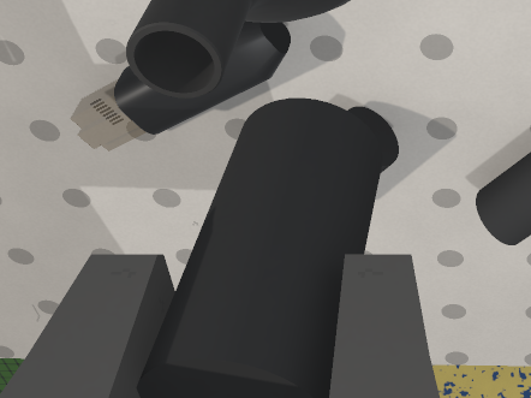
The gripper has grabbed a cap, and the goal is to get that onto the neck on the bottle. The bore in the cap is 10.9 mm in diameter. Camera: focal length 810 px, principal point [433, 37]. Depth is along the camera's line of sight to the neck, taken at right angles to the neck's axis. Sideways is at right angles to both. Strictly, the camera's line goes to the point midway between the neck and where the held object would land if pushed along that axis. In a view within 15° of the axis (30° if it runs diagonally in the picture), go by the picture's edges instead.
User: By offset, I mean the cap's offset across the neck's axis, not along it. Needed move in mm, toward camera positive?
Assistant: 3 mm
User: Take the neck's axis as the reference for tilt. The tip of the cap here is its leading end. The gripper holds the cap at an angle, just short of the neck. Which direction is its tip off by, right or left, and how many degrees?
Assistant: Right, 2.5 degrees
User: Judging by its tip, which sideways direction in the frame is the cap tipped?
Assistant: Right
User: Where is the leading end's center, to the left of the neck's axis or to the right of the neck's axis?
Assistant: right
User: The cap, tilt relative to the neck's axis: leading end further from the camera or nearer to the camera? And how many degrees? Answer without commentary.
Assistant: 1.1° nearer
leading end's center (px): [311, 150]
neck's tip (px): [174, 62]
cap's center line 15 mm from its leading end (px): [277, 265]
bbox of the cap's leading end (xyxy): [241, 96, 382, 198]
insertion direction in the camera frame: [0.05, -0.61, 0.79]
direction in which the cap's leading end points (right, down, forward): [0.10, -0.60, 0.79]
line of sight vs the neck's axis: 43.6°
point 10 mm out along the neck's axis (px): [142, 129]
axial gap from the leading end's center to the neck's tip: 3 mm
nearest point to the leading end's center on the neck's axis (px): [164, 83]
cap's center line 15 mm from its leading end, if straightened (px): [284, 266]
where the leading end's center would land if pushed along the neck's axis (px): [316, 128]
